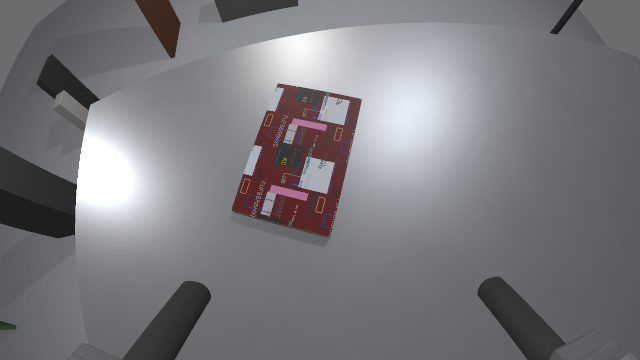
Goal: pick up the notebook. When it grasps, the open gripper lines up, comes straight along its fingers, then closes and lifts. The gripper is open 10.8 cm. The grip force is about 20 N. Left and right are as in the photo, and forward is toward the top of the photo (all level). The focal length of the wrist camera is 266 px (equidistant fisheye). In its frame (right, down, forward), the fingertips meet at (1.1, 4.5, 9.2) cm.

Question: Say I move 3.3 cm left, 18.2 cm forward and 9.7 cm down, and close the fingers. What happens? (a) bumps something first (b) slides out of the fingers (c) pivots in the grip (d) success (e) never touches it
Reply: e

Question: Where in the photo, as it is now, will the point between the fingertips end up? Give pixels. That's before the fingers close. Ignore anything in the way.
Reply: (298, 77)
